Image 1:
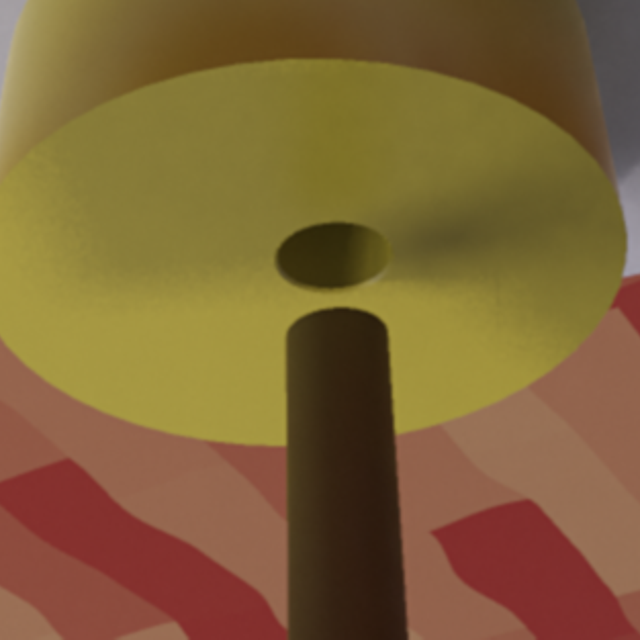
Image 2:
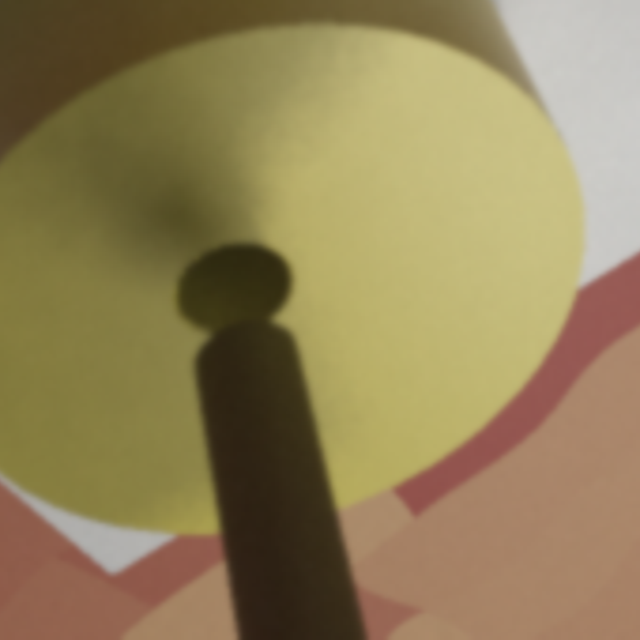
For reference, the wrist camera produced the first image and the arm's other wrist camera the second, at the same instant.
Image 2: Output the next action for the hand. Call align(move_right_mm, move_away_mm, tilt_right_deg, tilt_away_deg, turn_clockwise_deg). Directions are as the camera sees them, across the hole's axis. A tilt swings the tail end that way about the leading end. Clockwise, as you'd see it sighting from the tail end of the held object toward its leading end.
align(0.1, 0.0, 0, 0, 0)
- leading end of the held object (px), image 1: (337, 336)
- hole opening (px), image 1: (334, 258)
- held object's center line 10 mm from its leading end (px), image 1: (342, 480)
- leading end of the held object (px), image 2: (246, 359)
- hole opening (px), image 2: (234, 290)
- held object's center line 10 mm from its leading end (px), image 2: (272, 487)
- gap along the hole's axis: 6 mm
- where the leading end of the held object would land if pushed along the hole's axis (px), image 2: (232, 290)
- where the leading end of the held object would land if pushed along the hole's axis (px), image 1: (334, 257)
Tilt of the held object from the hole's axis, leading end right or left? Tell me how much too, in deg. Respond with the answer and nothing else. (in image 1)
0°
